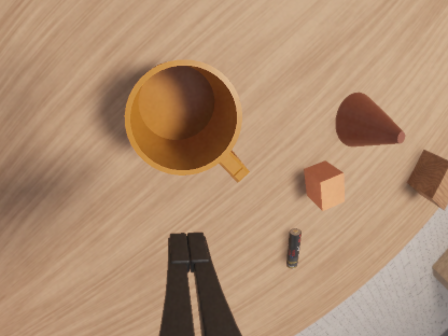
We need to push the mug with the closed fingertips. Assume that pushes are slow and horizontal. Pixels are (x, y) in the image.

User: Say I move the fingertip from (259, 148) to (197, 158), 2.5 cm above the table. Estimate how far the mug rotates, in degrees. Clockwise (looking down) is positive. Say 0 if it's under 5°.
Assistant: 37
